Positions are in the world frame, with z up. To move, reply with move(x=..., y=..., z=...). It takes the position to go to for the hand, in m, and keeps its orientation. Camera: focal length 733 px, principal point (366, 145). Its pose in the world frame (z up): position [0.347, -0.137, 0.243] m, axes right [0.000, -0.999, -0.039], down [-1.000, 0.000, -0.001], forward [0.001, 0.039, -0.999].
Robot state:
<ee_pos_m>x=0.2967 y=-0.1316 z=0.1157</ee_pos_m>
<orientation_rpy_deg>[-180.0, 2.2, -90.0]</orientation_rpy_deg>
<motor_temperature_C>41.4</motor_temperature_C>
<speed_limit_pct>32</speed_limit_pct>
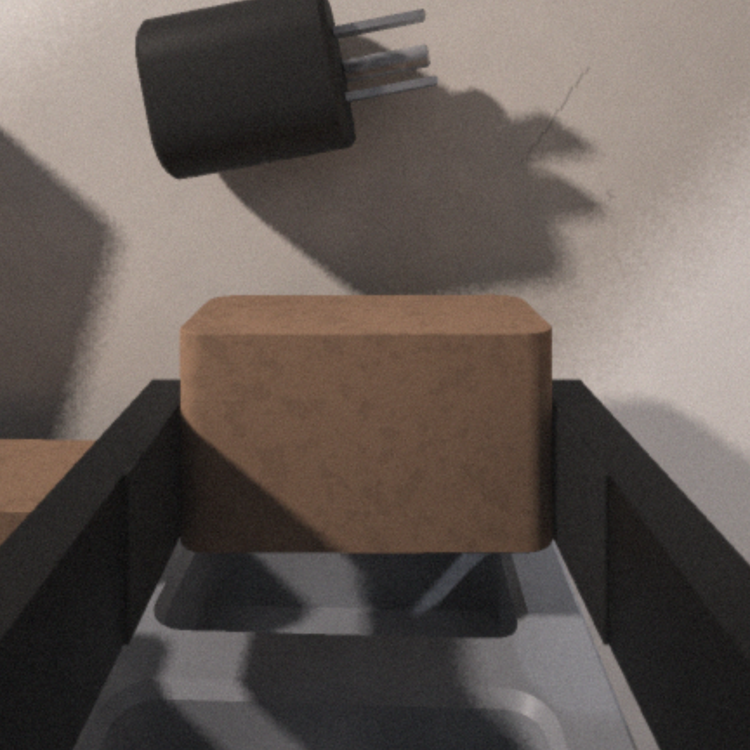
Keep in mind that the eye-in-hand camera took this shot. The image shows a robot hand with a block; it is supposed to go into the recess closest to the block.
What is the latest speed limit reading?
32%
